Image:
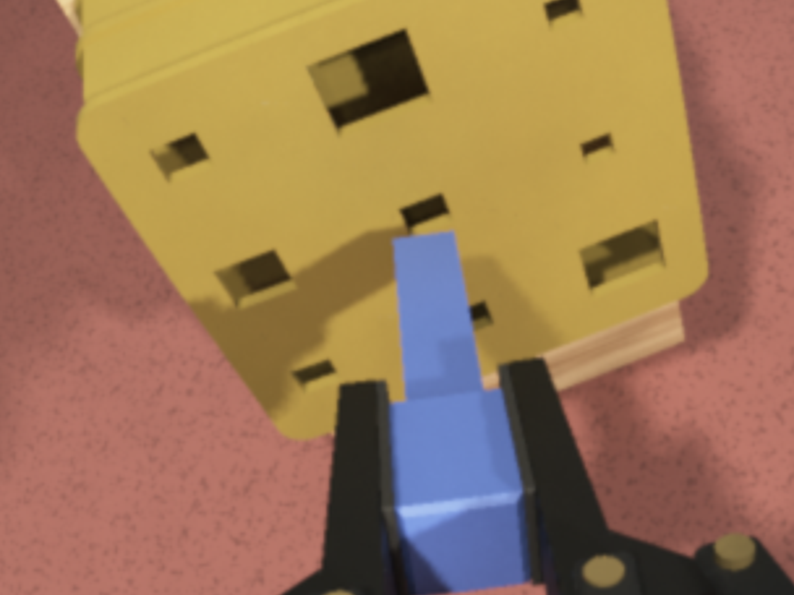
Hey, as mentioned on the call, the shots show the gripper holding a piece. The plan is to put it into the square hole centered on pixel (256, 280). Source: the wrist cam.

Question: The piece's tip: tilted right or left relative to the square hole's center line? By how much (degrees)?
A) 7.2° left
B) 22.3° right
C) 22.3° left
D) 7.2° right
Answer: D

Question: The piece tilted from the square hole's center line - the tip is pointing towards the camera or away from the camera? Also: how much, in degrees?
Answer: away, 21.9°

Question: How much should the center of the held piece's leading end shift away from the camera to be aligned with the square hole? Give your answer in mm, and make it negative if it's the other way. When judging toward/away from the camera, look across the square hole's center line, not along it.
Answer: 6.1

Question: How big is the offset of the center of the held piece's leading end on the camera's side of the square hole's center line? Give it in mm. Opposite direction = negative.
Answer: 6.1

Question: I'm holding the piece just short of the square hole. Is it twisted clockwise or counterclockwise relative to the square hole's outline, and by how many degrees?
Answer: Clockwise, 12.2 degrees.

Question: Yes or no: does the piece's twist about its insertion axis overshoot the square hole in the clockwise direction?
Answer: Yes

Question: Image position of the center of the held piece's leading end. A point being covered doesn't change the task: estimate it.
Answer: (426, 260)

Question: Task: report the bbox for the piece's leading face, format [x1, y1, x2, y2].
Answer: [397, 233, 456, 287]

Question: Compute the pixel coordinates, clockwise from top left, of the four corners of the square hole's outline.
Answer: (213, 271), (274, 248), (297, 288), (238, 310)

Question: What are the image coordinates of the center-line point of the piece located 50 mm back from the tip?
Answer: (445, 402)

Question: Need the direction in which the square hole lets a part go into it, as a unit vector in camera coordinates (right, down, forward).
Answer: [-0.23, -0.64, 0.74]

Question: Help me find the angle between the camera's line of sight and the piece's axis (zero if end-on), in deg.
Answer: 26.9°

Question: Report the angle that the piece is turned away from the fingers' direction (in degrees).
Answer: 0.0°

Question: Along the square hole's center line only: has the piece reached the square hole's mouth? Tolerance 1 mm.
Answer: no

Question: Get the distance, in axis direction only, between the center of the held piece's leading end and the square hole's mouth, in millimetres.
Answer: 11.9 mm

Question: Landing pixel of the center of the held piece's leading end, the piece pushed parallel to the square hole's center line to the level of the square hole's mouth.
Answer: (412, 218)

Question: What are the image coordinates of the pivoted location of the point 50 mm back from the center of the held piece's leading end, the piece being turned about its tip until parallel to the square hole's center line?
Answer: (498, 471)
